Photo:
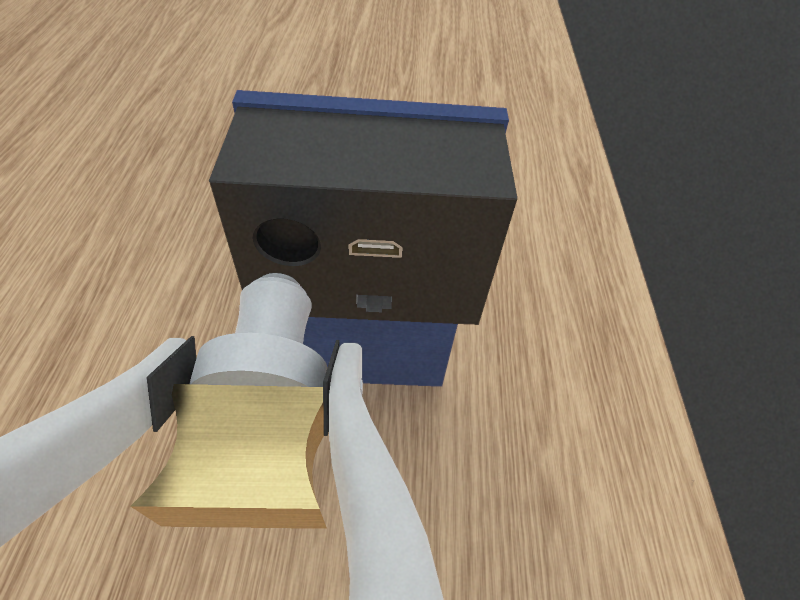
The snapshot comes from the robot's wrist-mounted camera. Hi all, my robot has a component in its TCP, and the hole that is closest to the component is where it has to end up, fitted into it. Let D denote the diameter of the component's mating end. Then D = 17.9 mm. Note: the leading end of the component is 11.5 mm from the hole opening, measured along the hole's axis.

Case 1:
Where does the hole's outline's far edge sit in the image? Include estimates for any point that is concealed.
(282, 263)

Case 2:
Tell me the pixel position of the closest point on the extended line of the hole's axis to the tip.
(281, 271)

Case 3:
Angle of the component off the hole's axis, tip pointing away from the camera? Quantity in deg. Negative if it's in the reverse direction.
-2

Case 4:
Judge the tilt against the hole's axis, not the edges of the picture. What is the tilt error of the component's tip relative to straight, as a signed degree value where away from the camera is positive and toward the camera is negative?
-2°

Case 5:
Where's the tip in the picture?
(279, 285)

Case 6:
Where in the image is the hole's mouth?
(287, 243)

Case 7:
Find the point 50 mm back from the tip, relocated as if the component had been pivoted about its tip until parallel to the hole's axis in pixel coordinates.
(245, 442)

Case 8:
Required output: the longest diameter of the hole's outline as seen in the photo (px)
63 px

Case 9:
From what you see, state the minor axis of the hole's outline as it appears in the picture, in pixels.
41 px

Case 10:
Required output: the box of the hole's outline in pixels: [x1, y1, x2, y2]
[255, 221, 317, 264]

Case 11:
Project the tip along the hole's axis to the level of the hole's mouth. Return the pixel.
(285, 257)

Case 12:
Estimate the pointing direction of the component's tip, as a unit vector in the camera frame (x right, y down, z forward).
[0.00, -0.81, 0.58]

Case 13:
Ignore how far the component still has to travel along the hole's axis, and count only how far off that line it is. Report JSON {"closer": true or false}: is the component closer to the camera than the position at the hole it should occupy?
{"closer": false}

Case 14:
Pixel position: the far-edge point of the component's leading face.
(277, 296)
